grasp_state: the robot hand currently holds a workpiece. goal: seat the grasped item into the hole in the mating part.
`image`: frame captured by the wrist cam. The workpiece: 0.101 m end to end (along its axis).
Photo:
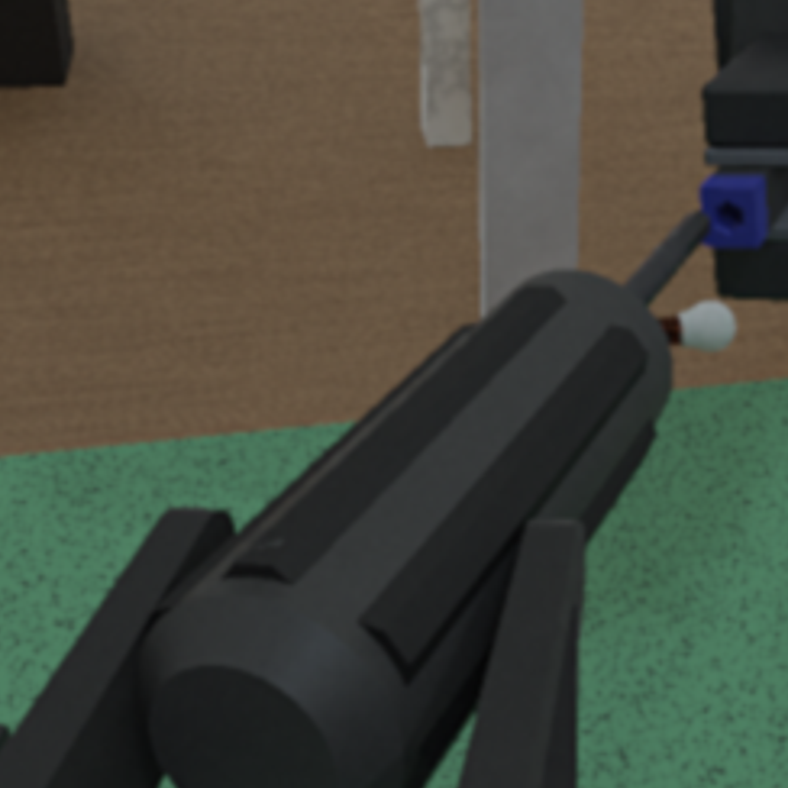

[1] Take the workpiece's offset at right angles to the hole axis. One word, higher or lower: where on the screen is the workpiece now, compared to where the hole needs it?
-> higher

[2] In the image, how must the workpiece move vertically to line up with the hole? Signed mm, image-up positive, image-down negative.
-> -3.5 mm
